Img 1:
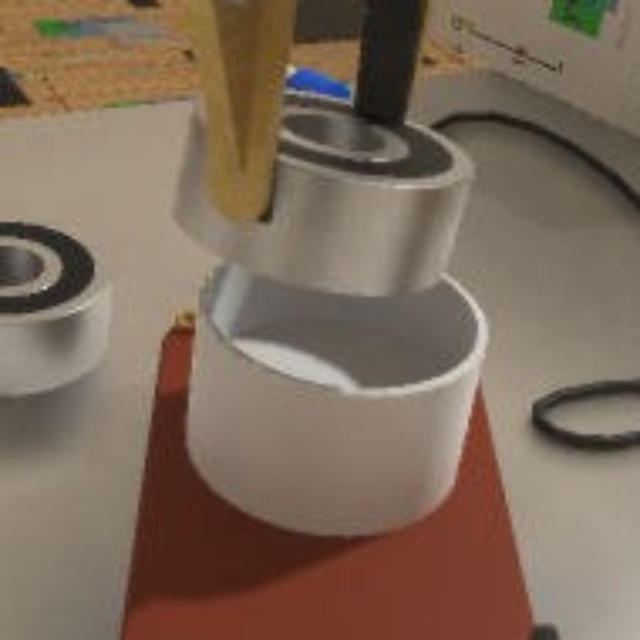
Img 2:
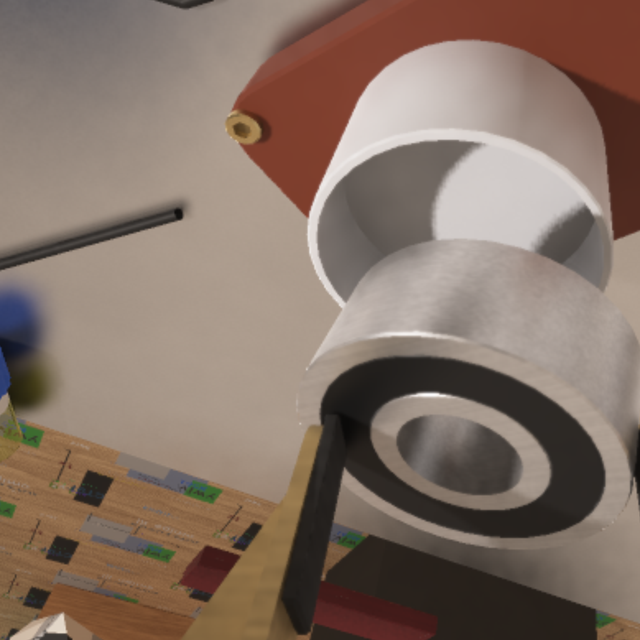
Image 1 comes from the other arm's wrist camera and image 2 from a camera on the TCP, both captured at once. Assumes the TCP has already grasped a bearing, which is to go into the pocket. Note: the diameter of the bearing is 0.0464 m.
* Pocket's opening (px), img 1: (342, 308)
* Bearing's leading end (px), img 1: (308, 233)
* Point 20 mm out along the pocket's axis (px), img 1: (358, 207)
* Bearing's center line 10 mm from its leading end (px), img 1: (322, 177)
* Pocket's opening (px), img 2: (460, 261)
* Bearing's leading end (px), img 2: (492, 358)
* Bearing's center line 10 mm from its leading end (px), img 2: (474, 410)
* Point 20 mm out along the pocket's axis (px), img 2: (445, 355)
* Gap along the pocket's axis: 0.016 m
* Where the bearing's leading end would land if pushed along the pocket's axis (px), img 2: (499, 286)
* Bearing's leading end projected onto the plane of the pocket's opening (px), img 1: (297, 312)
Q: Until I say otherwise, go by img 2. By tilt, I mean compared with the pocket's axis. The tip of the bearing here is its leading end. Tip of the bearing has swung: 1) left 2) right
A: 2
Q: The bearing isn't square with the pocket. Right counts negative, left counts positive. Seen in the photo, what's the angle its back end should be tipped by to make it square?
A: -10°
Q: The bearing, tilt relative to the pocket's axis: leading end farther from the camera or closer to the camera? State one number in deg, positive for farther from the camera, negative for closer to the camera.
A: 0
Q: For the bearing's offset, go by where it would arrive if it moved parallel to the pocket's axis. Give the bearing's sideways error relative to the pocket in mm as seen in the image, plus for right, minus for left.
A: +7 mm
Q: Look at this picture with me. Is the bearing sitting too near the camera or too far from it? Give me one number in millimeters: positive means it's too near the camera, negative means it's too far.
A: -5 mm
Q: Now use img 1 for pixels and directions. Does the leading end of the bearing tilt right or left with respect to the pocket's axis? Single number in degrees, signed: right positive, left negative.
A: -6
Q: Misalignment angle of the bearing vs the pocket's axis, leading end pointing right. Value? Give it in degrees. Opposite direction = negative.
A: -6
